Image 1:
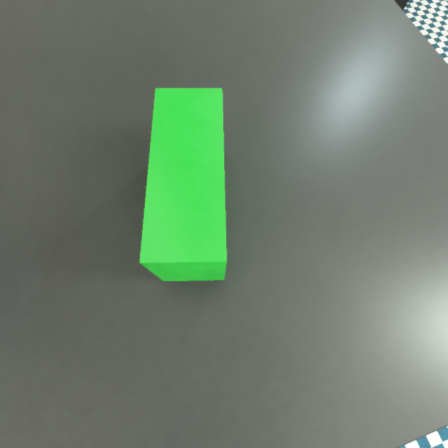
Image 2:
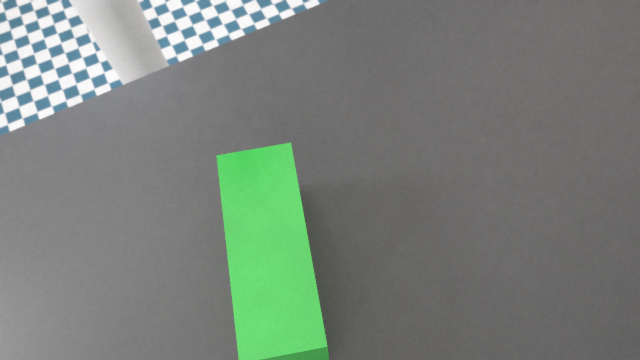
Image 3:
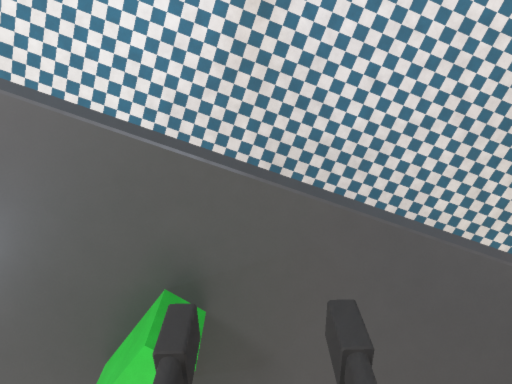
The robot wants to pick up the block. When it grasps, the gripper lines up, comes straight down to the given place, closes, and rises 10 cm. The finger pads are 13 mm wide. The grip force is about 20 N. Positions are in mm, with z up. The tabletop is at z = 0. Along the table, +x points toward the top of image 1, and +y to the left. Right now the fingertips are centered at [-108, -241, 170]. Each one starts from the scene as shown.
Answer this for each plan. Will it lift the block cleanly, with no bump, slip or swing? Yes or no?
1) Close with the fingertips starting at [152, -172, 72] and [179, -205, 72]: No
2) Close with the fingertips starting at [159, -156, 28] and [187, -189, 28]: No
